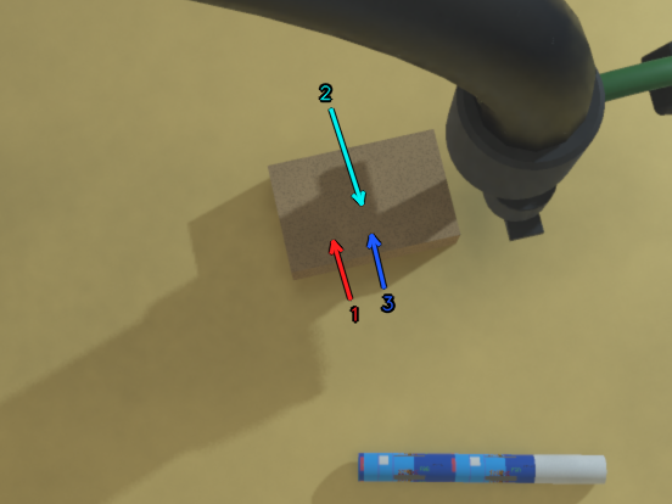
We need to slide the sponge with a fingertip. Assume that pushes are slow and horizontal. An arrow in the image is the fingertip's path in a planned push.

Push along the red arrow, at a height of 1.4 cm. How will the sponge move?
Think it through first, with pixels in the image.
The push goes from (350, 298) to (333, 242).
In the image, it goes mostly up.
The center of mass is at (362, 205).
The push's line passes left of the center of mass.
Pushing up, left of the center of mass, turns it clockwise.
Answer: It slides, and turns clockwise by about 15° (seen from above).
